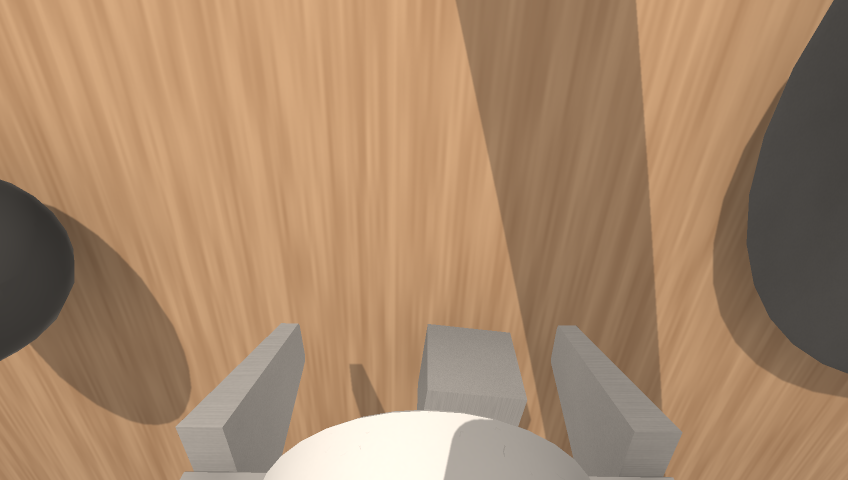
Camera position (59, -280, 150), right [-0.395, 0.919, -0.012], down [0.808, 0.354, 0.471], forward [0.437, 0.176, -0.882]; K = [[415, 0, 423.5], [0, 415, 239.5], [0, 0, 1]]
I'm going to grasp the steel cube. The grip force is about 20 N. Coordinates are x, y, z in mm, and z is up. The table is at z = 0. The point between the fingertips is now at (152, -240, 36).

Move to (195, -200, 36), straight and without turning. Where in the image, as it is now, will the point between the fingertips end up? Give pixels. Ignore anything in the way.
(473, 441)

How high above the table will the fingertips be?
36 mm

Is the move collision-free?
Yes

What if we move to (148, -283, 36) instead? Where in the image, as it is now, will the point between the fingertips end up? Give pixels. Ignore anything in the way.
(313, 293)

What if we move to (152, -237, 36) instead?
(435, 344)

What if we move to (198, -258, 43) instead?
(337, 424)
